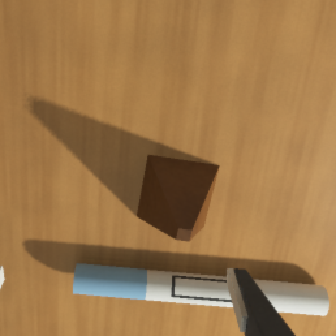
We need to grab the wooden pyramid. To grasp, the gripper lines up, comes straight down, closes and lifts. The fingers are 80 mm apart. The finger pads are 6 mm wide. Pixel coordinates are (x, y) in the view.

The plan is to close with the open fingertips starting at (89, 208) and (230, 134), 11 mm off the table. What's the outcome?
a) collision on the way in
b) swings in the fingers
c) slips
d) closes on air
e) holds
c
